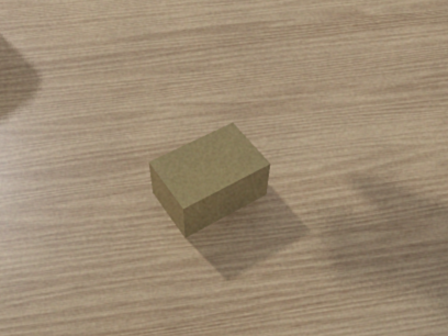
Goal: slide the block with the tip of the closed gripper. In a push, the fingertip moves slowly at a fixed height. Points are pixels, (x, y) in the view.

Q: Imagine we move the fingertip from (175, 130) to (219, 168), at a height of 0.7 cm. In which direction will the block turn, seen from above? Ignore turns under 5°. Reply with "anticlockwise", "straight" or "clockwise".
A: clockwise
